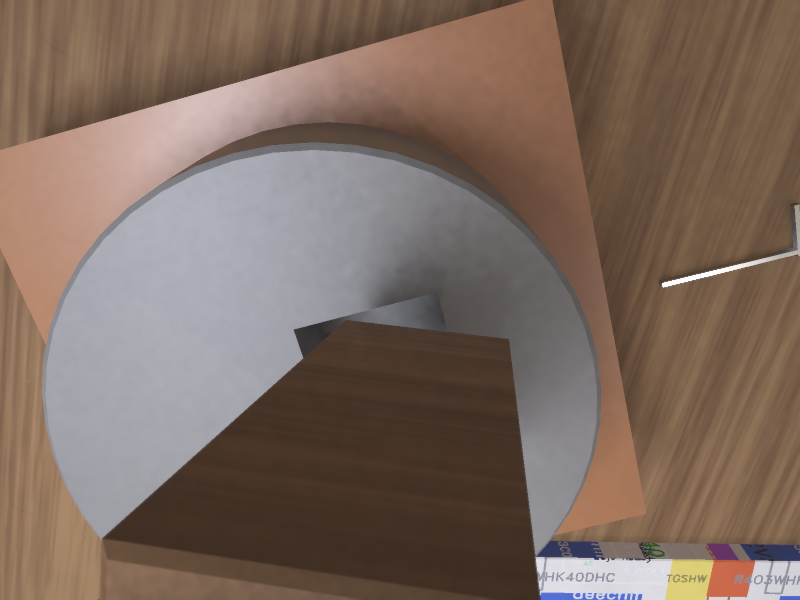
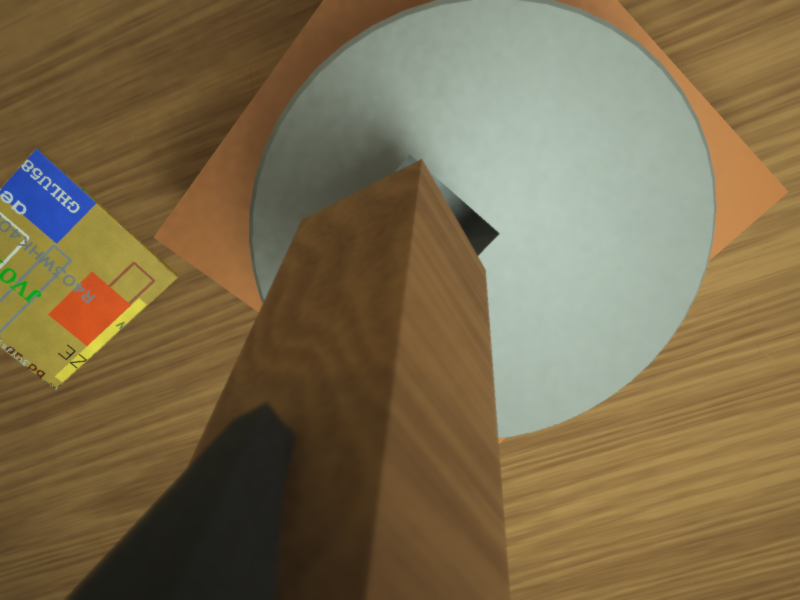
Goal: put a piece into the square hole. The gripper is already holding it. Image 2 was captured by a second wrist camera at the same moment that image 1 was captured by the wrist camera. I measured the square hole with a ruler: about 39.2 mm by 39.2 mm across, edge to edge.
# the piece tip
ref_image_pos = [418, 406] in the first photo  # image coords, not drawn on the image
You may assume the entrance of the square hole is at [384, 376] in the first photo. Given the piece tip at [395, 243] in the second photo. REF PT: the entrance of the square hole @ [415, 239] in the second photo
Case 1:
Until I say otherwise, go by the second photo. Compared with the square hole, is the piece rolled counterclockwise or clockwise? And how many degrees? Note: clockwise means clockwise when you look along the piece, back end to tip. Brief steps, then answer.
Across its tip, its midline runs from [343, 266] to [451, 217]
Matched to the square hole, that would run from [357, 280] to [438, 201]
So it's rolled about 20° clockwise
Answer: 20 deg clockwise
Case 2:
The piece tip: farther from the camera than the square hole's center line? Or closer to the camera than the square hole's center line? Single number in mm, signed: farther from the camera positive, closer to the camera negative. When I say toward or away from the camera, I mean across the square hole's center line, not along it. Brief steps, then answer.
The second photo: tip at [395, 243], square hole at [415, 239]
The first photo: tip at [418, 406], square hole at [384, 376]
Let g be the gap along the axis, d the offset away from the second photo's camera, and s the offset to the right in the second photo
s ≈ -6.2 mm
In the second photo it looks 0.6 mm out along the axis: 0.31 g + 0.95 d + 0.05 s = 0.6
In the first photo it looks 7.3 mm out along the axis: 0.43 g - 0.49 d + 0.76 s = 7.3
Solving: g = 21.2 mm, d = -5.9 mm
Answer: -5.9
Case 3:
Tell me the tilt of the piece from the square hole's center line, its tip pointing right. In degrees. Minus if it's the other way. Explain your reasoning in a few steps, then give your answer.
Tip at [395, 243]
50 mm back along its center line: [375, 362]
If it were straight, that would be at [392, 319]
The difference has a component of 19.0 px left
At about 4.7 px/mm, that's 19.0 / 4.7 = 4.0 mm
Its back end leans asin(4.0 / 50) = 5° that way, so its tip points right
Answer: +5
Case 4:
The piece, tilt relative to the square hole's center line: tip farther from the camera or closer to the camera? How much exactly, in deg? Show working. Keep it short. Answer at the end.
If it were straight, the piece would be seen about 19° from end-on
It's seen about 32° from end-on
Its back end leans 32 - 19 = 13° farther from the camera, so its tip points closer to the camera
Answer: 13 deg closer
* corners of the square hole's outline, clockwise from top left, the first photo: [293, 329], [437, 292], [471, 421], [336, 454]
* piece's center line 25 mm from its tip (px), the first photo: [407, 441]
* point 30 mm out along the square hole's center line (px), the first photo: [384, 432]
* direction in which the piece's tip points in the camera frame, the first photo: [0.12, -0.15, 0.98]
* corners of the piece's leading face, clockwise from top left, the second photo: [308, 219], [420, 162], [480, 266], [375, 309]
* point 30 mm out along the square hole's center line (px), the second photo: [417, 273]
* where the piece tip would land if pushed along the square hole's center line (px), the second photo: [396, 222]
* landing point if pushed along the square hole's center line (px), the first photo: [415, 369]
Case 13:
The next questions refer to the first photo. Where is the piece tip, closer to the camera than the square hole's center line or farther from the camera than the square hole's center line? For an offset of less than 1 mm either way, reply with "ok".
closer
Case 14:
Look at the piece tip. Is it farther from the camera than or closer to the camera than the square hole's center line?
closer
